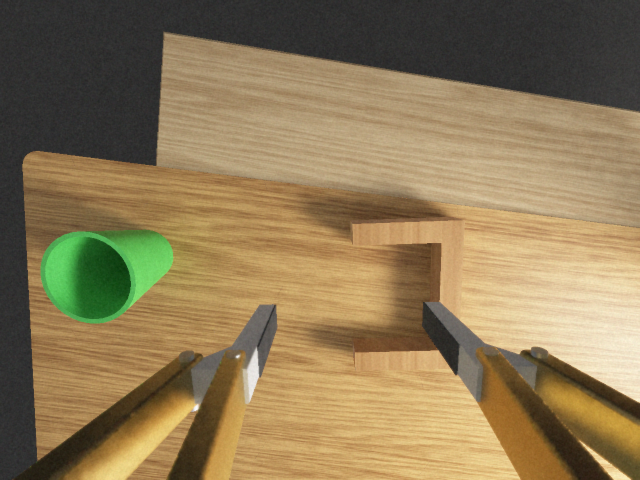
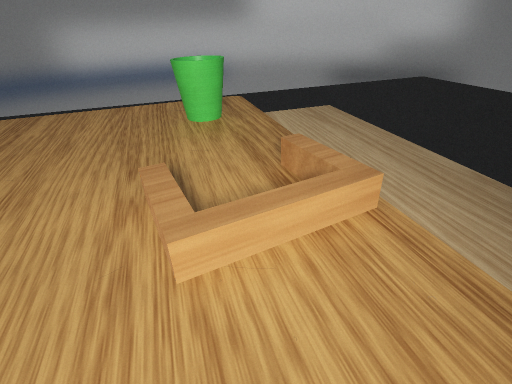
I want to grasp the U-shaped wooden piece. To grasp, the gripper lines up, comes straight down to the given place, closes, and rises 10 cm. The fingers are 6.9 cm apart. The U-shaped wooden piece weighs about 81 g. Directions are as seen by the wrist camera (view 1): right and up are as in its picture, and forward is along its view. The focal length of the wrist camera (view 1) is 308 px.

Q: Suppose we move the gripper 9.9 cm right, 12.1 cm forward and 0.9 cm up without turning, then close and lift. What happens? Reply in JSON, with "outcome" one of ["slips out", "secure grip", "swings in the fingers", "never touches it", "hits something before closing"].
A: {"outcome": "secure grip"}

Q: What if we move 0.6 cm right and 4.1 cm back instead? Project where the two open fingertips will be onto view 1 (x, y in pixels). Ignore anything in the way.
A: (278, 345) and (481, 343)

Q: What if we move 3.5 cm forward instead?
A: (285, 301) and (402, 299)

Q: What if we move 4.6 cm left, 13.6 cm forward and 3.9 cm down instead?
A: (247, 321) and (322, 320)

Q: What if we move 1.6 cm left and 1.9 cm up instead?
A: (244, 276) and (389, 274)
